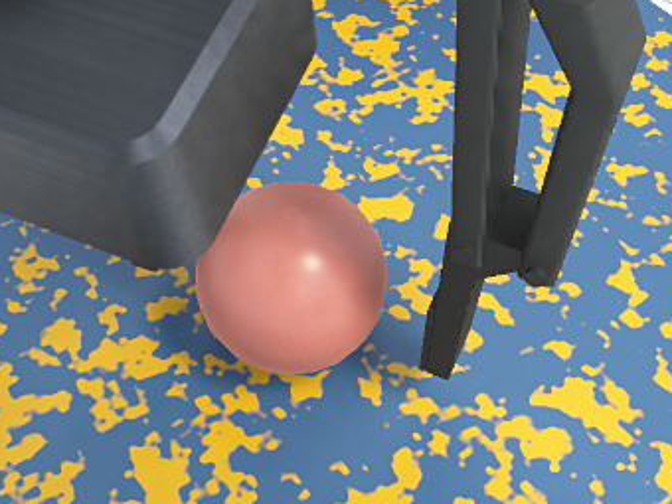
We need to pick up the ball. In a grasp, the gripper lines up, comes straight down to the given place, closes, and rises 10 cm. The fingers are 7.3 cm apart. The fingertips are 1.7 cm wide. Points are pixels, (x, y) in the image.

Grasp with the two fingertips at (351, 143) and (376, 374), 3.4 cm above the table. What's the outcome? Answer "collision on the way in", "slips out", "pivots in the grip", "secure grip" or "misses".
slips out
